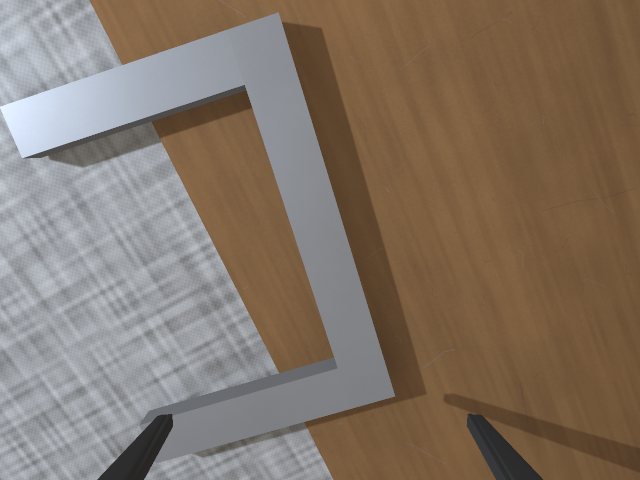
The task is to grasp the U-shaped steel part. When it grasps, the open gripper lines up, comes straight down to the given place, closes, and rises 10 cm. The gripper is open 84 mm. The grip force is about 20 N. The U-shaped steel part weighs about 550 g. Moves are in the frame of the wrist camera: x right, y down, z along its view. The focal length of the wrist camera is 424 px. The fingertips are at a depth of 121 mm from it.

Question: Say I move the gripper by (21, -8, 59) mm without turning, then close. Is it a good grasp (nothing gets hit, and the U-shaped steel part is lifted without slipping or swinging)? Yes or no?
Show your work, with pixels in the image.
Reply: Open fingertips: (270, 342) and (467, 342)
Their height above the table: 6 mm
Way in: clear.
The fingers overlap it by 5 mm from their tips.
Width at the pads: 21 mm
Once gripped, the pads press on it about 20° from head-on.
Weight: about 550 g
Center of mass: (250, 247), 58 mm horizontally from the middle of where it's gripped
That's more twist than the pads can resist.
Answer: No
